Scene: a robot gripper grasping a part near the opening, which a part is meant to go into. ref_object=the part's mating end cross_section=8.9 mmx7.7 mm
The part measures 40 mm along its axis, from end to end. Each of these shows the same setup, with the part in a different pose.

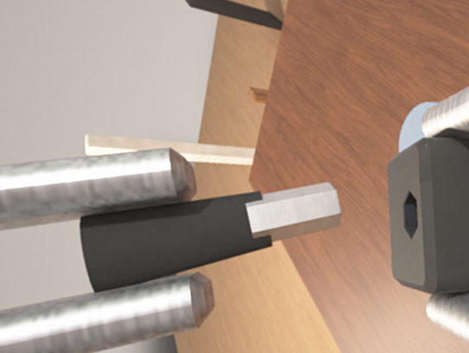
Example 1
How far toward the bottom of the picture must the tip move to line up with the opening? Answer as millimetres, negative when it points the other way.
+3

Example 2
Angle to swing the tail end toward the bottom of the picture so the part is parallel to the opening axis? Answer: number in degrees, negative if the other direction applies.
-10

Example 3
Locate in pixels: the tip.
(334, 204)

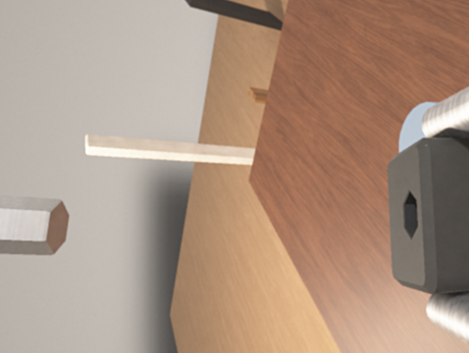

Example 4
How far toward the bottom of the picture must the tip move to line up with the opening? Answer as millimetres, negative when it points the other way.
0

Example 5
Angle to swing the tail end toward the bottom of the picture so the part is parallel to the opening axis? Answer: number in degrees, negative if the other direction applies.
+6

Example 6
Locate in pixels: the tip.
(58, 227)

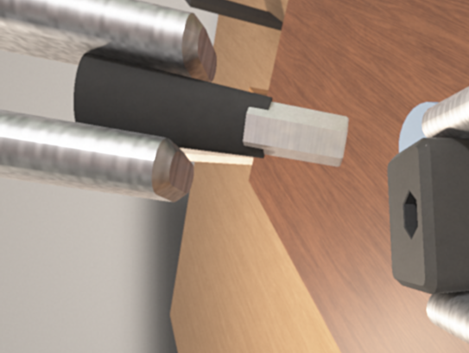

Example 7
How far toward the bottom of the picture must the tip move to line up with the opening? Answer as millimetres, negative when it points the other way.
+14

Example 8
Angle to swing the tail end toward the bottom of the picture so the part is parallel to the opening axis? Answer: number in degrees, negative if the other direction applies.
+10

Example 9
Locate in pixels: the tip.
(344, 142)

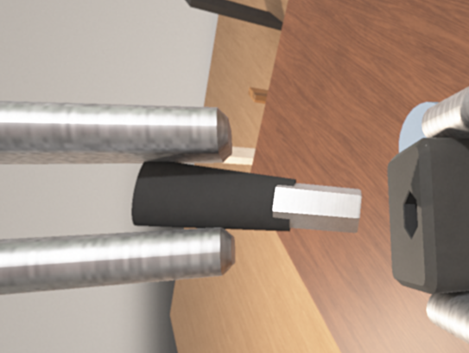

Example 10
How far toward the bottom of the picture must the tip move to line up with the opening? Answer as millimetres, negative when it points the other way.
+1

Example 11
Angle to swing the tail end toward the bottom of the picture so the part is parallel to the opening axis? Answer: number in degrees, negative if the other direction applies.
+7

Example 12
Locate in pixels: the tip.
(359, 211)

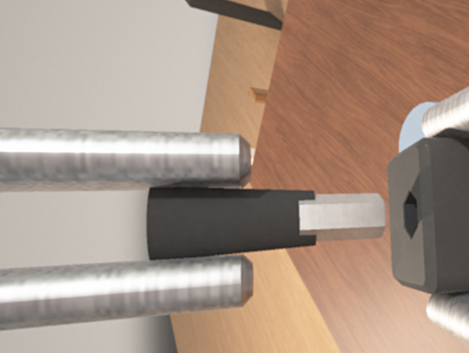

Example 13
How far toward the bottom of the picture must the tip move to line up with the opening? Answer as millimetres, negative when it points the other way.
0

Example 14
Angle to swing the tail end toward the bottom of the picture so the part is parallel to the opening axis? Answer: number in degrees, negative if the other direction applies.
0

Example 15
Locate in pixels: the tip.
(380, 215)

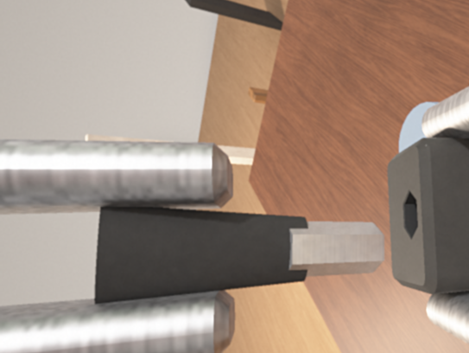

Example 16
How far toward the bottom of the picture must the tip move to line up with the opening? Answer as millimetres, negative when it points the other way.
-6

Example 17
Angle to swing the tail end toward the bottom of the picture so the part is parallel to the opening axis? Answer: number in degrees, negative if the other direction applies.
+3

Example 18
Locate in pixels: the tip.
(374, 247)

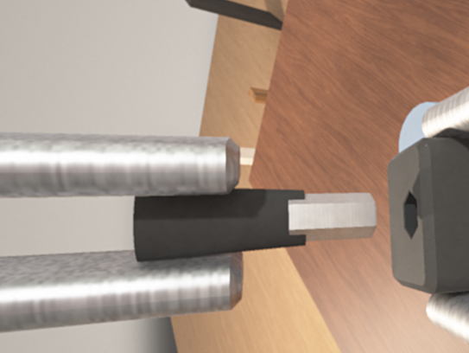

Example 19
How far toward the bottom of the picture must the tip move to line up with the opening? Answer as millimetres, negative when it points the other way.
0

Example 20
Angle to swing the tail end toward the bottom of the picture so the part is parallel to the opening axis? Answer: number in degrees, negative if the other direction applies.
0

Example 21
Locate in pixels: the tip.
(371, 215)

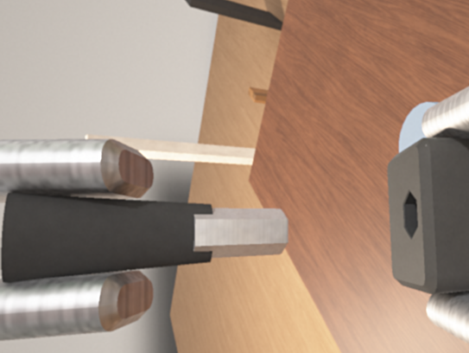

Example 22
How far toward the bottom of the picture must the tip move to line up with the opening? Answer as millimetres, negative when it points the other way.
-2

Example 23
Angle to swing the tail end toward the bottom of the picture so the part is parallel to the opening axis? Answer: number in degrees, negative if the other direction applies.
+2

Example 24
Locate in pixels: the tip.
(281, 231)
